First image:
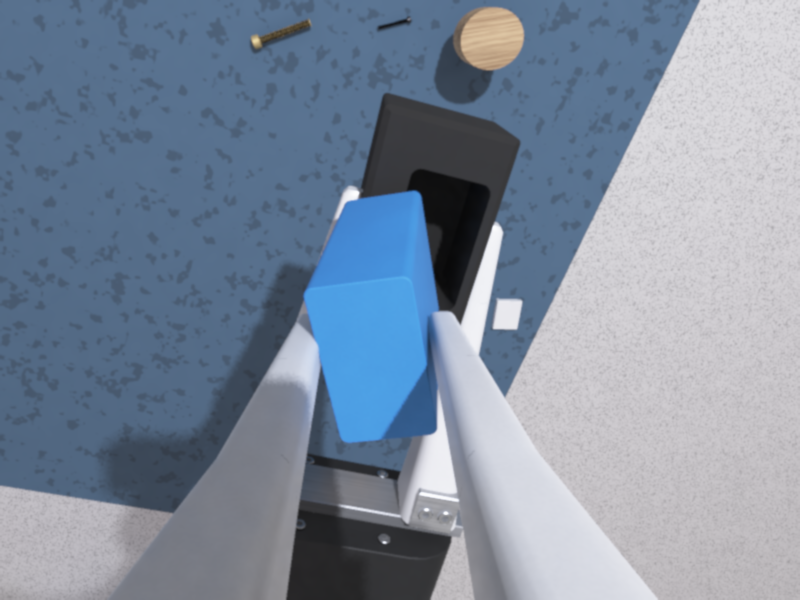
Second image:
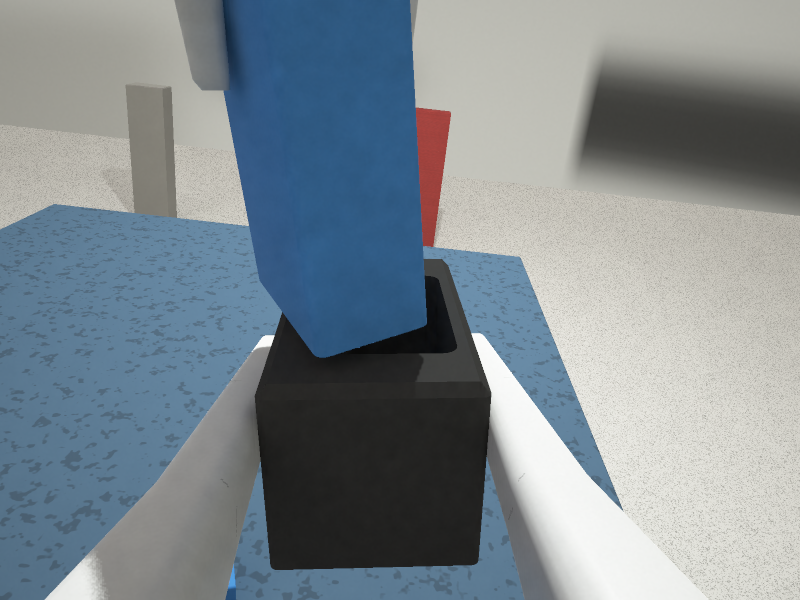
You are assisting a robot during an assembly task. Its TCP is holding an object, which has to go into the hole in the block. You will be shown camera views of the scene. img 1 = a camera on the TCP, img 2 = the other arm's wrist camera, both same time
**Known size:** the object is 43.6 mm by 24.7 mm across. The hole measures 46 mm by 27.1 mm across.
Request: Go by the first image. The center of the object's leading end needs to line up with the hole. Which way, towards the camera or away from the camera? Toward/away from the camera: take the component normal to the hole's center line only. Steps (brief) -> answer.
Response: The first image: leading end at (392, 259), hole at (434, 243)
The second image: leading end at (336, 299), hole at (391, 309)
Let g be the gap along the axis, d the offset away from the first image's camera, and s the offset to the right in the first image
s ≈ -14.4 mm
In the first image it looks 1.2 mm out along the axis: 0.32 g + 0.94 d + 0.1 s = 1.2
In the second image it looks 2.1 mm out along the axis: 0.92 g - 0.36 d + 0.18 s = 2.1
Solving: g = 5.5 mm, d = 0.9 mm
Answer: towards

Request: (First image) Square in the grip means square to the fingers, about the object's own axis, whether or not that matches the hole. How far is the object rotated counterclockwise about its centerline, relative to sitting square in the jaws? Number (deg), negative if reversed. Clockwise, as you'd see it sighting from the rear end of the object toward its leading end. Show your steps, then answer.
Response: Across its leading end, its midline runs from (356, 264) to (430, 254)
Square in the fingers, that would run from (355, 258) to (430, 260)
So it's rolled about 10° counterclockwise
Answer: 10

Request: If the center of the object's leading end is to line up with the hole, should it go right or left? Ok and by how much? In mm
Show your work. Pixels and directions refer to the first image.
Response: Leading end at (392, 259), hole at (434, 243)
Gap along the axis ≈ 5.5 mm
Pushed straight in, it lands at (392, 253)
Its miss has a component of 42.9 px left
Scale that way ≈ 2.98 px/mm
Offset = 42.9 / 2.98 = 14.4 mm
Answer: right, 14.4 mm

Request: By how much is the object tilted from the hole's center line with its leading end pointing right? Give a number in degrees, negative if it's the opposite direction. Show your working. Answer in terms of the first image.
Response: Leading end at (392, 259)
50 mm back along its center line: (379, 334)
If it were straight, that would be at (398, 324)
The difference has a component of 21.1 px left
At about 3.91 px/mm, that's 21.1 / 3.91 = 5.4 mm
Its rear end leans asin(5.4 / 50) = 6° that way, so its leading end points right
Answer: 6

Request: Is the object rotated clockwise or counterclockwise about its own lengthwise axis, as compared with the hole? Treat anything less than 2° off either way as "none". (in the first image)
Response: counterclockwise

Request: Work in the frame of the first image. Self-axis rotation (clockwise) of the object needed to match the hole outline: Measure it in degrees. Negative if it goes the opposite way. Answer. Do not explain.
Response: 24

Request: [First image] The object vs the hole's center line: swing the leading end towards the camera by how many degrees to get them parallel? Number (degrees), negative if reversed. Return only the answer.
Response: -2

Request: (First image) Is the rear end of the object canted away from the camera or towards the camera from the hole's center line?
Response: away

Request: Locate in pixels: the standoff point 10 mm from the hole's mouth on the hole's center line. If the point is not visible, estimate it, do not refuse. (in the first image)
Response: (436, 252)

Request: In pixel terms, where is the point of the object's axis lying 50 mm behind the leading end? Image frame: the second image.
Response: (306, 65)

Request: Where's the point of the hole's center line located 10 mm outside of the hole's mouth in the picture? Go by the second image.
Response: (391, 270)

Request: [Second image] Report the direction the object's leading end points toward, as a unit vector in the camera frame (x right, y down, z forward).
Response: [0.07, 0.88, 0.46]

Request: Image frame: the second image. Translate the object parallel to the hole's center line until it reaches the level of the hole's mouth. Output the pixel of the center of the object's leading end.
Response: (336, 321)

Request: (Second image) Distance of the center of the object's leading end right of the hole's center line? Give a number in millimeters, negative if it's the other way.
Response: -12.7

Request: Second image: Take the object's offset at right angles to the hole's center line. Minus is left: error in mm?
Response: -12.7 mm
